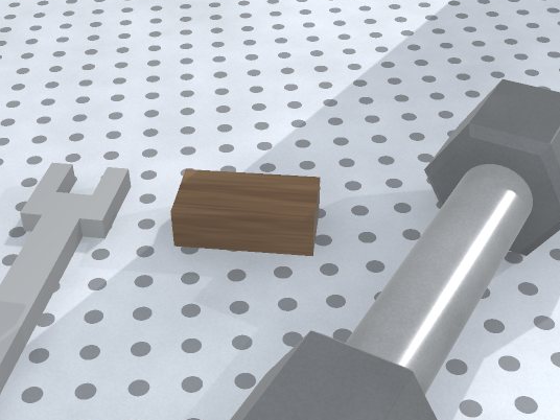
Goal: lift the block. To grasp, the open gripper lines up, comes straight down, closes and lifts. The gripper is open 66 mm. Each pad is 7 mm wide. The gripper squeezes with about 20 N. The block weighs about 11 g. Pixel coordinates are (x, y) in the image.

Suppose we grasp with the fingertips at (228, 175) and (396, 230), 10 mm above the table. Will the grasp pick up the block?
No.
